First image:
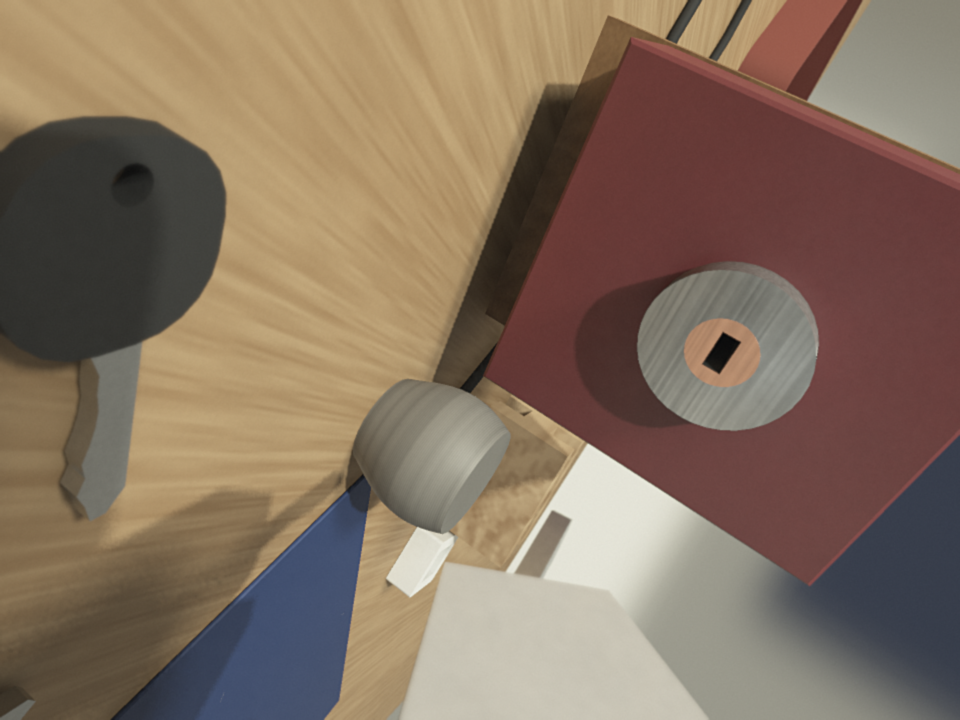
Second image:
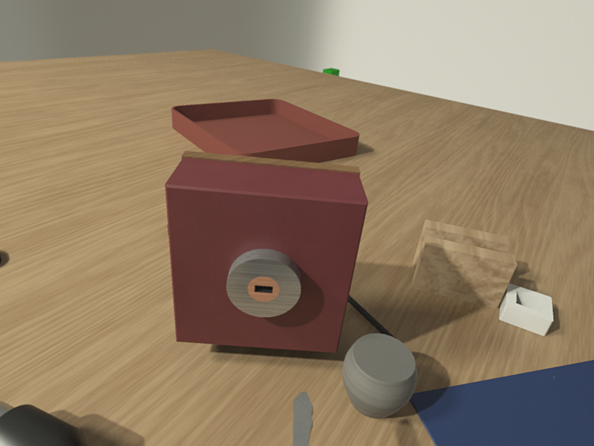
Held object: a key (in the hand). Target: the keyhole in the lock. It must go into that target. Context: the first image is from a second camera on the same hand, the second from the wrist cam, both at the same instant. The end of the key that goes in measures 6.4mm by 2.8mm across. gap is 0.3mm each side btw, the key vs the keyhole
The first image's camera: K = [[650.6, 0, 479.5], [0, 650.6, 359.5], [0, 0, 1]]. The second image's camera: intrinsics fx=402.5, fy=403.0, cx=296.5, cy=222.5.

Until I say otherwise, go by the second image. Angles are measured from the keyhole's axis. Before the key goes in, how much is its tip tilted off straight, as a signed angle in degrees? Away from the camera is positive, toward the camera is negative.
+3°

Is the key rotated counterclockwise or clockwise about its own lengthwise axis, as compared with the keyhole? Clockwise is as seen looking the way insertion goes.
Counterclockwise

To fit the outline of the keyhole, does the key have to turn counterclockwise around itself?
No

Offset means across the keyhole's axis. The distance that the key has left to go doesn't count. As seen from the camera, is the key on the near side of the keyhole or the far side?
far
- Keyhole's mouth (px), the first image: [721, 353]
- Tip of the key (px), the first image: [561, 519]
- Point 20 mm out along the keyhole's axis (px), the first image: [697, 398]
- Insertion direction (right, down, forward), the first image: [0.47, -0.34, 0.81]
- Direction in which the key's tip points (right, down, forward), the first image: [0.42, -0.36, 0.83]
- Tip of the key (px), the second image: [303, 395]
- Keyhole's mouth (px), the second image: [263, 289]
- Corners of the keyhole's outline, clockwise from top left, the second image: [254, 285], [273, 286], [272, 293], [254, 292]
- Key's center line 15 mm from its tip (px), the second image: [304, 439]
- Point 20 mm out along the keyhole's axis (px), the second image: [259, 326]
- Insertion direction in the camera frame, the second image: [0.00, -0.50, 0.87]
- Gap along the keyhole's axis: 41 mm
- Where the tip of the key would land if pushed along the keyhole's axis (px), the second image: [302, 305]
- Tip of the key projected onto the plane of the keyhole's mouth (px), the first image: [643, 401]

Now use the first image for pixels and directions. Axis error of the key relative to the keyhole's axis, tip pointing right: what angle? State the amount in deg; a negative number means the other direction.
-3

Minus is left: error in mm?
-12 mm

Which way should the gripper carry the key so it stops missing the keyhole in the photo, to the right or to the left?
It should carry it to the right.

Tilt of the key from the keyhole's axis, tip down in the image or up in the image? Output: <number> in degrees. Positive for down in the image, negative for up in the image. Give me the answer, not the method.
-1
